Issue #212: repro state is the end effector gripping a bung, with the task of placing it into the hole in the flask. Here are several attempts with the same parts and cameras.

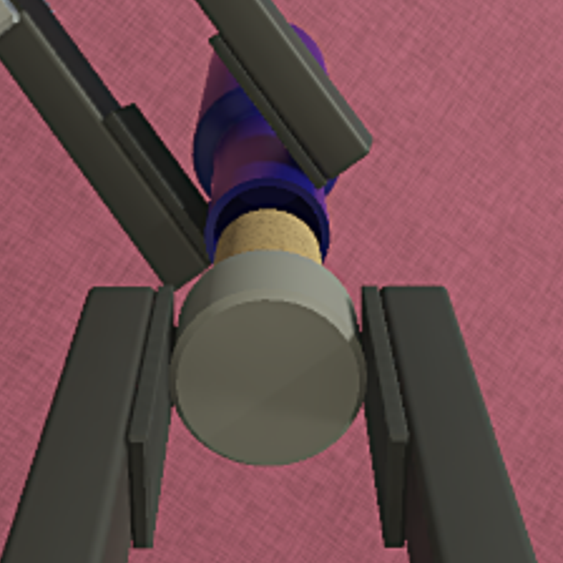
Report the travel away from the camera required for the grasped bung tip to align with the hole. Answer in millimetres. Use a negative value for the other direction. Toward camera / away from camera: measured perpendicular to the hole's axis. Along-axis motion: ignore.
0

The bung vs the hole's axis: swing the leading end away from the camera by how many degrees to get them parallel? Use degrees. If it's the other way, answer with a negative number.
0

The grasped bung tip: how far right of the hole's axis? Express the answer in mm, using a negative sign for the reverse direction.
0

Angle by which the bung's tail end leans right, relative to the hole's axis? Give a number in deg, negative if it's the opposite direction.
0
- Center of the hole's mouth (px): [267, 236]

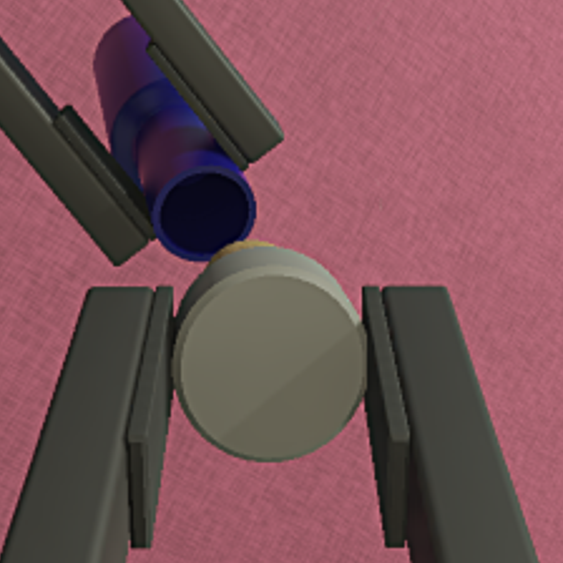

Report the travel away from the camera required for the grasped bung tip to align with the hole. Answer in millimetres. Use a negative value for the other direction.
5

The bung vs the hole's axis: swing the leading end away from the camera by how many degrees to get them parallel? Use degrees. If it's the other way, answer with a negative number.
-16

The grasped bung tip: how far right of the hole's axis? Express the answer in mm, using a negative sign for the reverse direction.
2

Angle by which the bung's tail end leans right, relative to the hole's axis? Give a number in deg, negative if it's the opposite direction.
-2
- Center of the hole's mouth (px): [205, 214]

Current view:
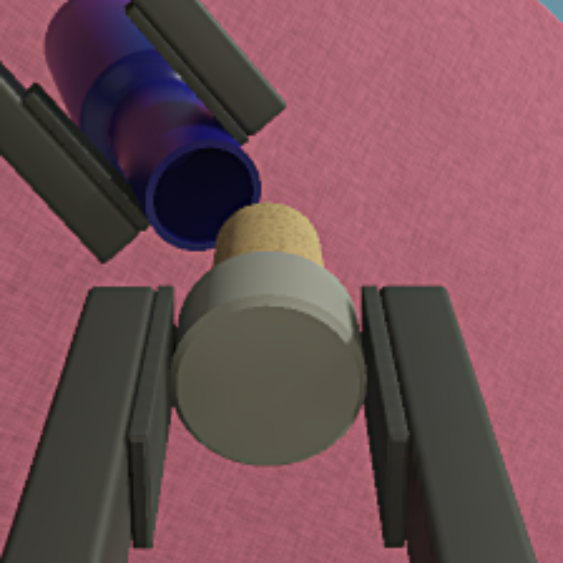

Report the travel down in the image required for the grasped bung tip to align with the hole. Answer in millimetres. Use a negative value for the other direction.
-2

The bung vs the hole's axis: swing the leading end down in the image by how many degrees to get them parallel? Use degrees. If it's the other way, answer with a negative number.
1

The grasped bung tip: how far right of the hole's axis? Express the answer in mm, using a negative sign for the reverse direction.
5

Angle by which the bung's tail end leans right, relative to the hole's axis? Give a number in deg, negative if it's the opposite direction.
-18
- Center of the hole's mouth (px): [204, 196]

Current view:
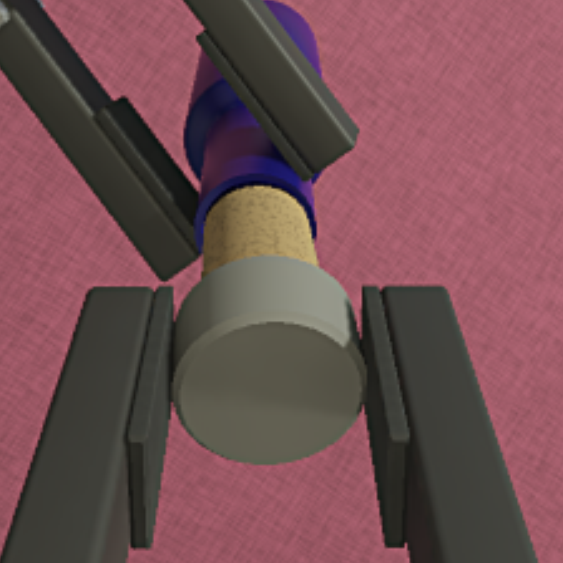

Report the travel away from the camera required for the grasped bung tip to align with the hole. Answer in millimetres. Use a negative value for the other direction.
6

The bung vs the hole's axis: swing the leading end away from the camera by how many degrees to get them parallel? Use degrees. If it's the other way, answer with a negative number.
7

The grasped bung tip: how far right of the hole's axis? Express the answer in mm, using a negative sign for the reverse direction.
0

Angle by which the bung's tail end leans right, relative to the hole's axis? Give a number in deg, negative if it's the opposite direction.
4
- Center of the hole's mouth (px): [255, 230]

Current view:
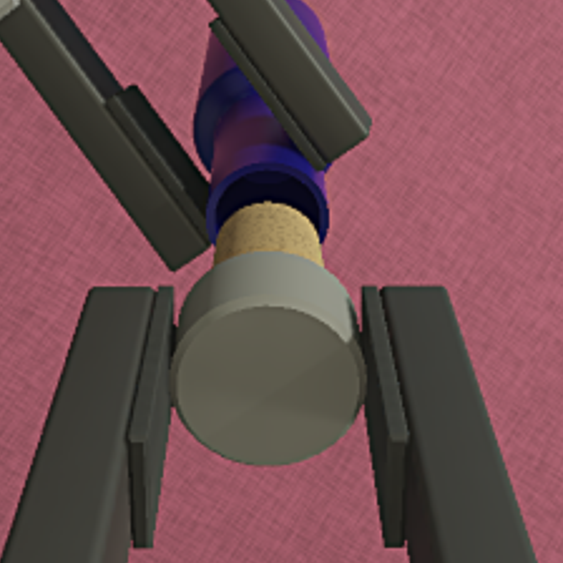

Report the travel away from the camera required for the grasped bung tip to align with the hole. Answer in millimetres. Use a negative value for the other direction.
0

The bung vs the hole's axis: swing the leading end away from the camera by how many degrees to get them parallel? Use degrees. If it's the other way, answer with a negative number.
0

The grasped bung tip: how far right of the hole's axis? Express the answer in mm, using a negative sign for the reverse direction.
0

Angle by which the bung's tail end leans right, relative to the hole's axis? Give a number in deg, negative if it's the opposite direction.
0
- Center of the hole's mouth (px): [267, 219]

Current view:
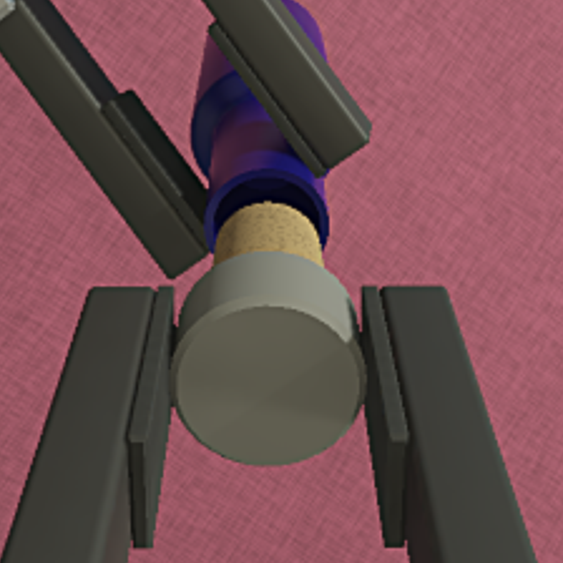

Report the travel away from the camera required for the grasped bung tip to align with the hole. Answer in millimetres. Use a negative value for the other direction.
0

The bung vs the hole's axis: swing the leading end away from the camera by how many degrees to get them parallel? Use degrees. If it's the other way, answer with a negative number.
0

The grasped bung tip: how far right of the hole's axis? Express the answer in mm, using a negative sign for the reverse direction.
0

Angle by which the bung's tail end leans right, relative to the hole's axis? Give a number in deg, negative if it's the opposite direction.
0
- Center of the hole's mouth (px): [266, 226]

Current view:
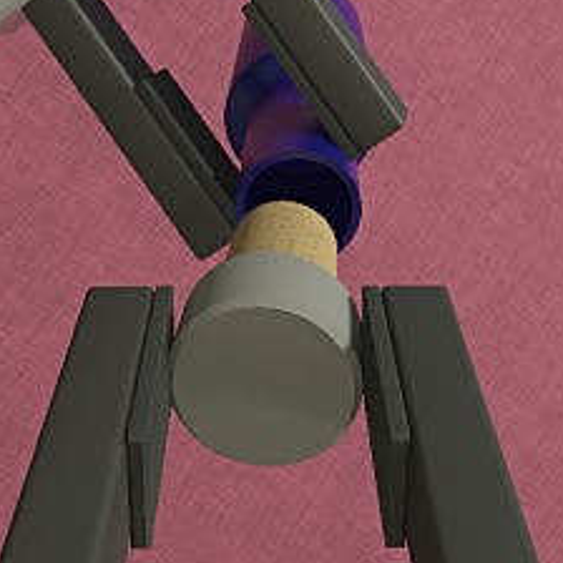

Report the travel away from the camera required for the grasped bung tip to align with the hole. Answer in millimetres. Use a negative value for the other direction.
-3

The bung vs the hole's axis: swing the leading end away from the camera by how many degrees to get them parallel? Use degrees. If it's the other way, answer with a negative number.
0

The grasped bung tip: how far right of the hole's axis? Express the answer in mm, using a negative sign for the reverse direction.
-2

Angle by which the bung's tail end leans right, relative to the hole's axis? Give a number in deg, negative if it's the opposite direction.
-3
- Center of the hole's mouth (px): [298, 209]

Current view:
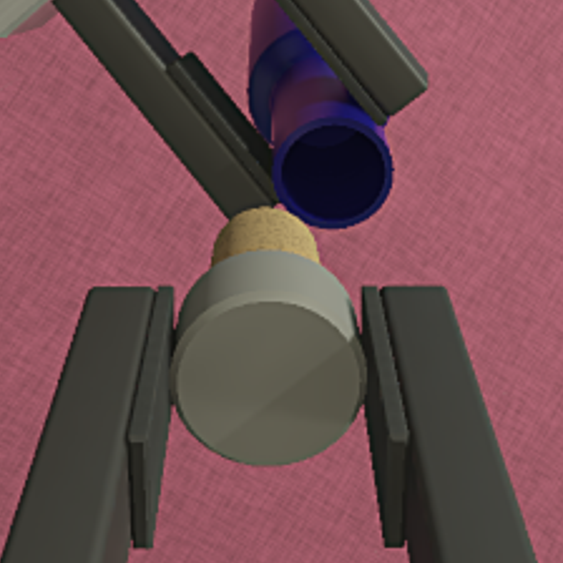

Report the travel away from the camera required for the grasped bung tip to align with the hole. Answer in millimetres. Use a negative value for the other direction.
-6

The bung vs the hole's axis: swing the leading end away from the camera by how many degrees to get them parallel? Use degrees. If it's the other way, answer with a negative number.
-2

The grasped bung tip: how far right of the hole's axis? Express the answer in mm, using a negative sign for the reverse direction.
-12

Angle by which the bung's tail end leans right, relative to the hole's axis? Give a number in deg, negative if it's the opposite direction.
1
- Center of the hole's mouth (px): [333, 174]
